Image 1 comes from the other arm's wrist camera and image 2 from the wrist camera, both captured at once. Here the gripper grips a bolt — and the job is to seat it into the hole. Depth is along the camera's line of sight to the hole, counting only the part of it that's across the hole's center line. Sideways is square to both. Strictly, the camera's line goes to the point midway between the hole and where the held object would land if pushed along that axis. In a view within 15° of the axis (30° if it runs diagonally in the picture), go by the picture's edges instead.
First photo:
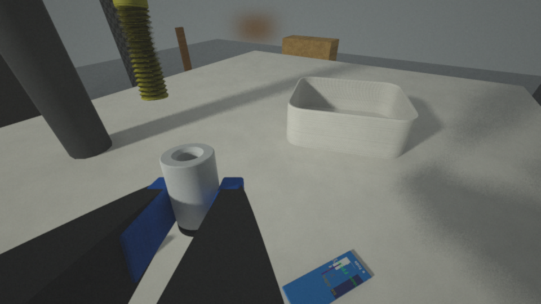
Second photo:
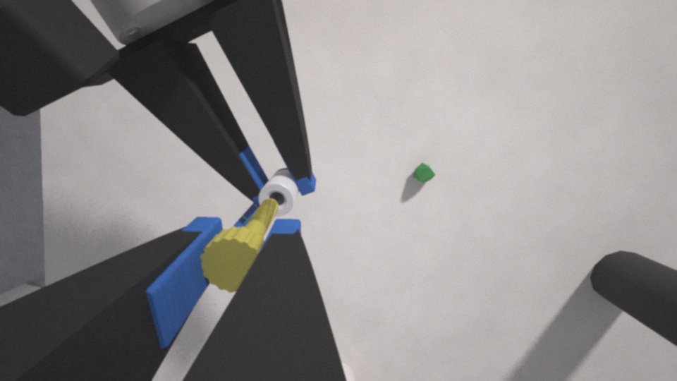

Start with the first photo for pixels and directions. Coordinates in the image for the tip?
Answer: (155, 97)

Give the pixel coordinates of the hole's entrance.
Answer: (187, 153)

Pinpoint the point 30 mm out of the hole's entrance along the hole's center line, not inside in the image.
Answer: (169, 66)

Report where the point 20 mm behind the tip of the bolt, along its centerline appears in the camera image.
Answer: (135, 21)

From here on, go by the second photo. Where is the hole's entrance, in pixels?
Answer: (276, 200)

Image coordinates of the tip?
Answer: (270, 205)

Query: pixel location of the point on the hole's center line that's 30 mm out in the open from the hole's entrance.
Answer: (261, 225)

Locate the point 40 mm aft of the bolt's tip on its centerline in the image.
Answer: (240, 253)

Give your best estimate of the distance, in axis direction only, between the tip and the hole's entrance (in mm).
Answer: 21.6 mm

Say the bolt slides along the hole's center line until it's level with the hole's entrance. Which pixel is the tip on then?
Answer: (279, 190)

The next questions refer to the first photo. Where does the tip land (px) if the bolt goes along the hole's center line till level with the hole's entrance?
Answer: (170, 159)

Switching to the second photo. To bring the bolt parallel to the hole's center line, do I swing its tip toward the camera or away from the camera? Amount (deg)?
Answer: 0.0°

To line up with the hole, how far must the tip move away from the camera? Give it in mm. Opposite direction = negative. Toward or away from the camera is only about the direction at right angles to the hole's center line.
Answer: 6.1

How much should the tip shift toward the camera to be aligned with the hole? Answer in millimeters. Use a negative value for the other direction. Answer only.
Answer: -6.1
